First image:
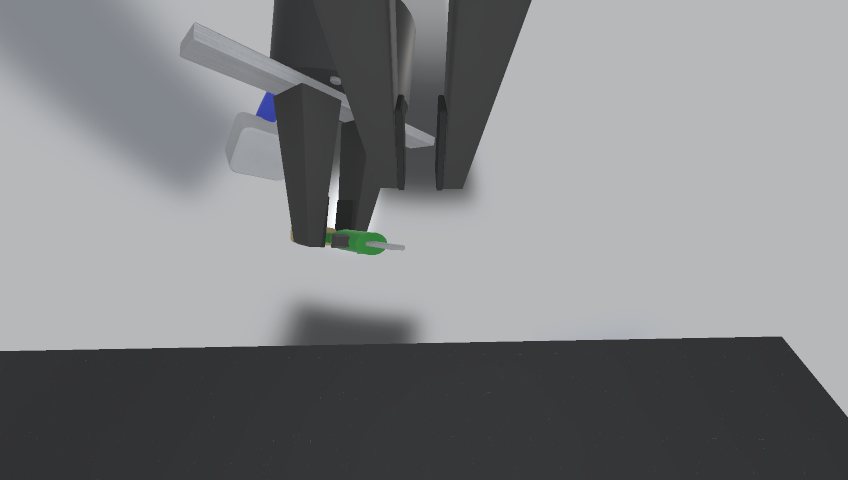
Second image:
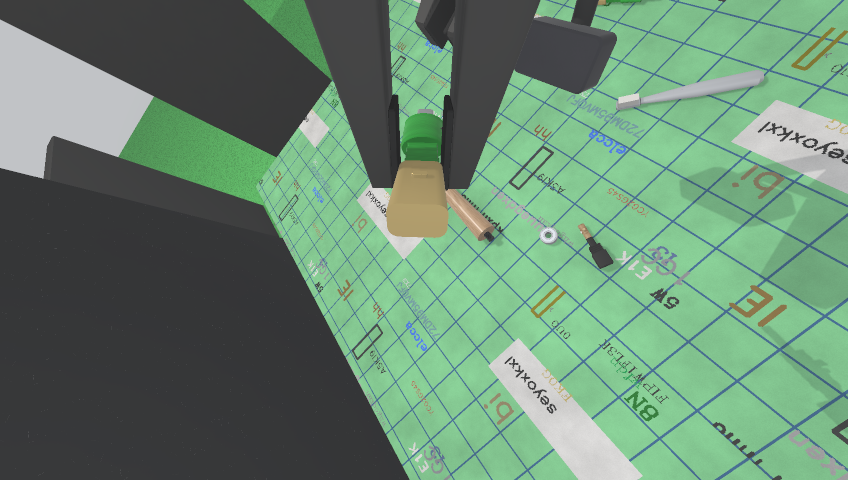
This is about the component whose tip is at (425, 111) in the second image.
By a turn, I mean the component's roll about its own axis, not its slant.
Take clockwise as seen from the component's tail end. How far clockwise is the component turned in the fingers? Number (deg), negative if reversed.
0
